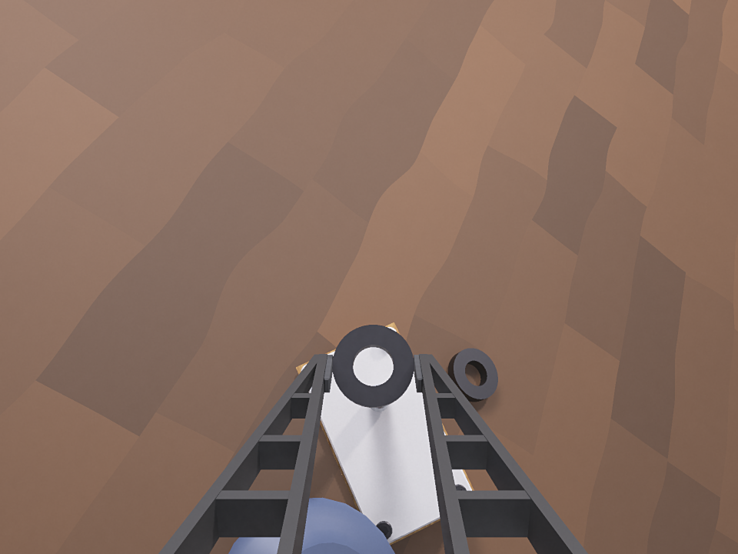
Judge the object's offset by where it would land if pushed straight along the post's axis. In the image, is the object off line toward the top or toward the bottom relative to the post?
Toward the top
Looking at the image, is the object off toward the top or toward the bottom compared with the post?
It's off toward the top of the image.
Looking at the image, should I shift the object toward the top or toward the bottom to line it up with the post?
Shift it toward the bottom of the image.
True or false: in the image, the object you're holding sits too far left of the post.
True
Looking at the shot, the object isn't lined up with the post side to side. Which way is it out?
Left
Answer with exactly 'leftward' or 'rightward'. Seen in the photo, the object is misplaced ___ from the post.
leftward
